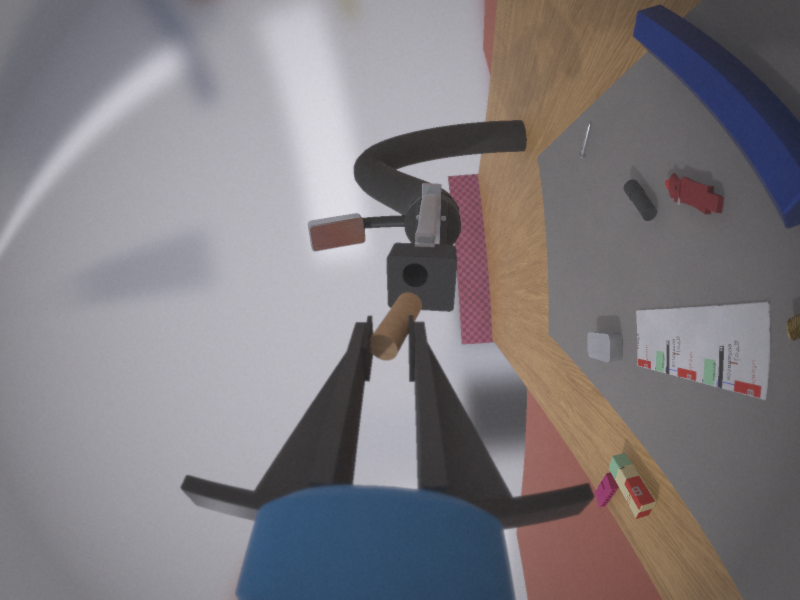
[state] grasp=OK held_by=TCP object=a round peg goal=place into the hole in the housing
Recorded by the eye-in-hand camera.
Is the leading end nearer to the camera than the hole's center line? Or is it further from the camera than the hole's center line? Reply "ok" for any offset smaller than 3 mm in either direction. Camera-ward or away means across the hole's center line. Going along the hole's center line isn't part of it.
further
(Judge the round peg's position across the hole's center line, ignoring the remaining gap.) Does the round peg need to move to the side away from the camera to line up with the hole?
No
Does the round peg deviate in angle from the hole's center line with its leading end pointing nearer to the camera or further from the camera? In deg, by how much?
nearer, 3 deg
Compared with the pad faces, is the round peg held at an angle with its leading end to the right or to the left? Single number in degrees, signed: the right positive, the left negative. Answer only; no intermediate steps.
18
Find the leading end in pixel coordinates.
[409, 304]
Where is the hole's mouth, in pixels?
[415, 275]
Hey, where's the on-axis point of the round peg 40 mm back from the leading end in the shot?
[384, 345]
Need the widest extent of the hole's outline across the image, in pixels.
26 px
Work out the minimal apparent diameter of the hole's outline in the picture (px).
24 px
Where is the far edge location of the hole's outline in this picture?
[412, 286]
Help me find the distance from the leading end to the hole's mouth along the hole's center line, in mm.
27 mm
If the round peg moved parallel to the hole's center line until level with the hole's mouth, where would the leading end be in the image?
[414, 283]
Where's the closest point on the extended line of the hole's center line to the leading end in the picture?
[410, 295]
